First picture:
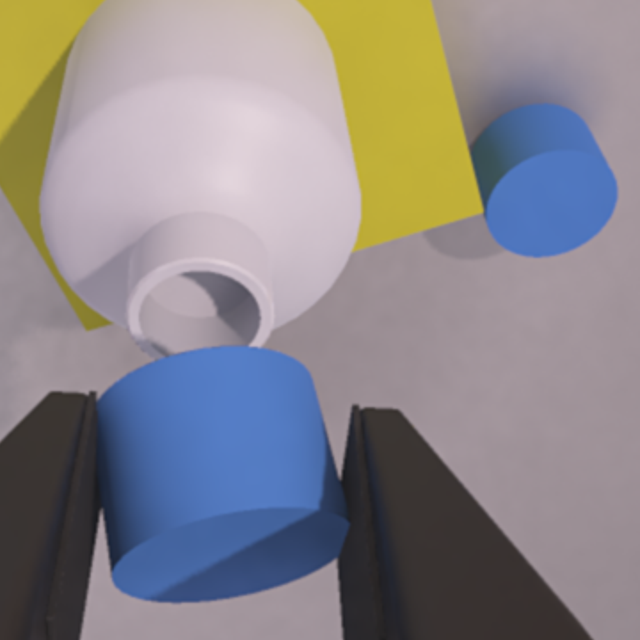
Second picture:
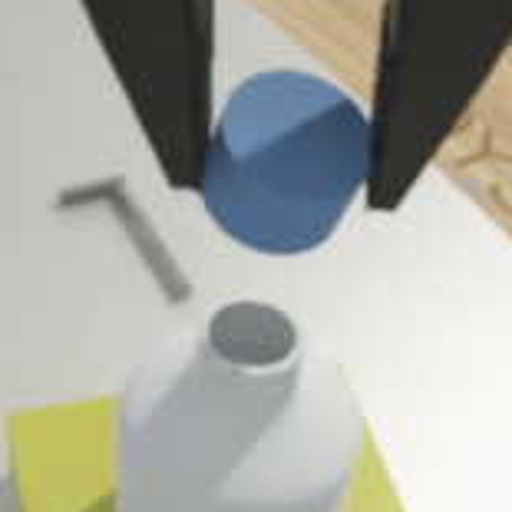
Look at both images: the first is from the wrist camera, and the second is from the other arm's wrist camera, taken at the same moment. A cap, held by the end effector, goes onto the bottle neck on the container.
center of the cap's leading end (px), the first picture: (202, 405)
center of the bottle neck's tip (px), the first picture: (199, 319)
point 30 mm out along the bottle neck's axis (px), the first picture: (199, 488)
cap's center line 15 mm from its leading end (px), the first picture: (227, 530)
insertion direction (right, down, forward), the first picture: [0.01, -0.66, 0.75]
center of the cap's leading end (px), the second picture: (270, 192)
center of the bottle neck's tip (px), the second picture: (252, 333)
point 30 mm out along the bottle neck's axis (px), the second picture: (268, 205)
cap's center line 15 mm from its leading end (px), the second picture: (294, 143)
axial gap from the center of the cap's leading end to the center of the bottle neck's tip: 26 mm
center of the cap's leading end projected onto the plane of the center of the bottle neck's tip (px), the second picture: (256, 299)
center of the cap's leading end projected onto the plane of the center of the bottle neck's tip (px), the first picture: (202, 266)

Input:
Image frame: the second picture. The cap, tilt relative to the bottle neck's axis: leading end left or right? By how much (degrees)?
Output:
left, 10.8°

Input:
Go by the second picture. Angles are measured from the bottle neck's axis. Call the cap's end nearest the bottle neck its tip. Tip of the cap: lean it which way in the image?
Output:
Right

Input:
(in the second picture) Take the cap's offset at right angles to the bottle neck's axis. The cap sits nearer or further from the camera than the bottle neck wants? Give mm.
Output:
Further, 9 mm.

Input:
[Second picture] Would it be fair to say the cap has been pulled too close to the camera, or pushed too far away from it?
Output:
pushed

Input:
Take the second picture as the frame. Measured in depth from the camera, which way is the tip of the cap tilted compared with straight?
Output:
Away from the camera

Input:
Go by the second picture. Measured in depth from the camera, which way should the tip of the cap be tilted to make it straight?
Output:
Toward the camera
